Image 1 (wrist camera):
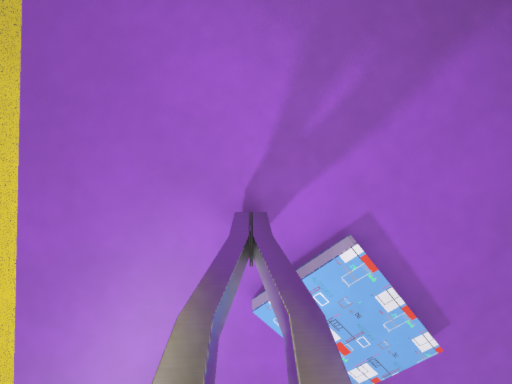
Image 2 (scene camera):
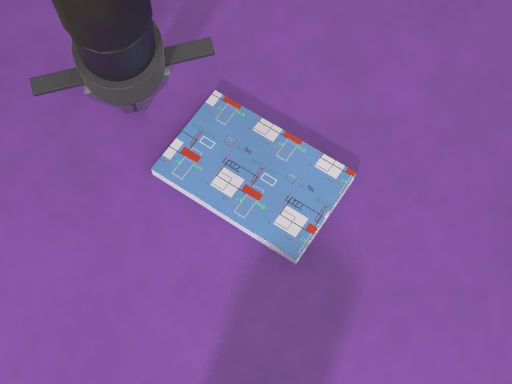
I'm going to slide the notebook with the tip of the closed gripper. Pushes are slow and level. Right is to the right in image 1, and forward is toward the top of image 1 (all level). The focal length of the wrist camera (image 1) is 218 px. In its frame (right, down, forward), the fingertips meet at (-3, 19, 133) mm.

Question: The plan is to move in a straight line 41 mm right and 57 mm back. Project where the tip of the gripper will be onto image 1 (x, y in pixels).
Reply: (309, 294)

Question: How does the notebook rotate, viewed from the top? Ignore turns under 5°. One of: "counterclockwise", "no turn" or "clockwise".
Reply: no turn
